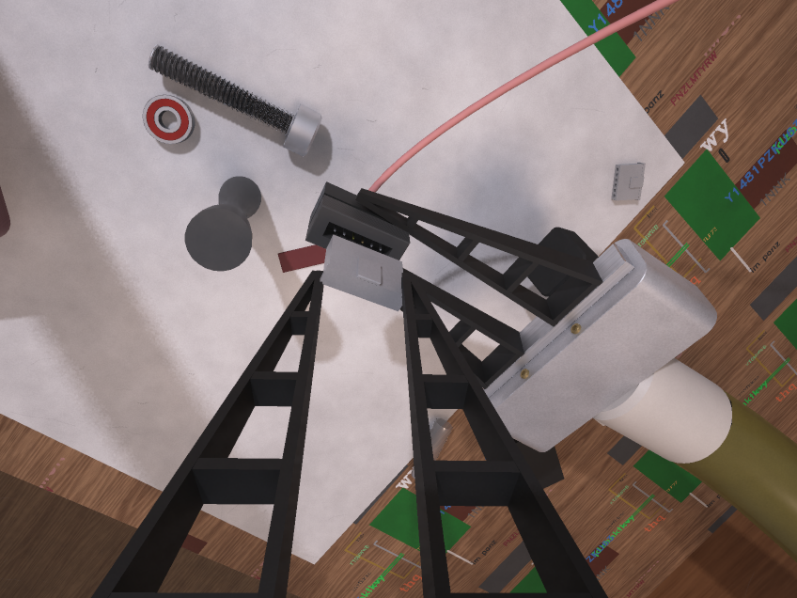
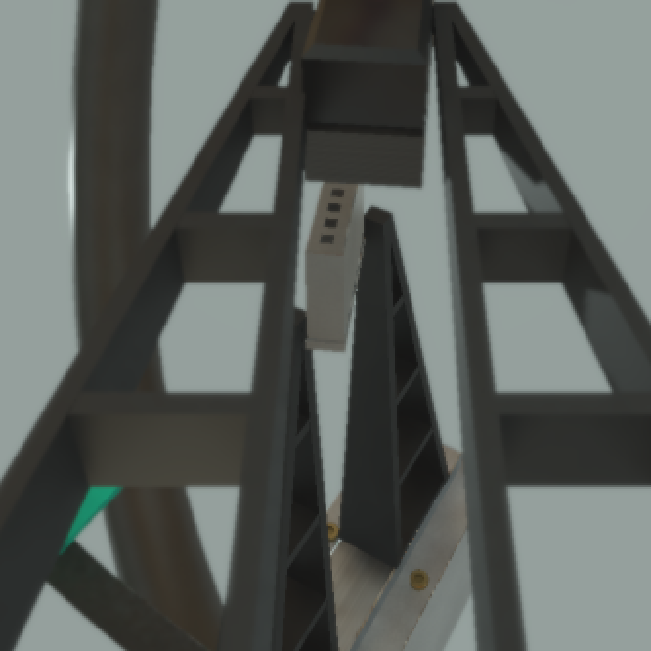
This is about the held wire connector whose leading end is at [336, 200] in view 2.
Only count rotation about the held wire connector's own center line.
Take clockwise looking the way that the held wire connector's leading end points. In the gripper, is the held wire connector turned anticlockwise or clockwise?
Clockwise

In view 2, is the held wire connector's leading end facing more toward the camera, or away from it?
Toward
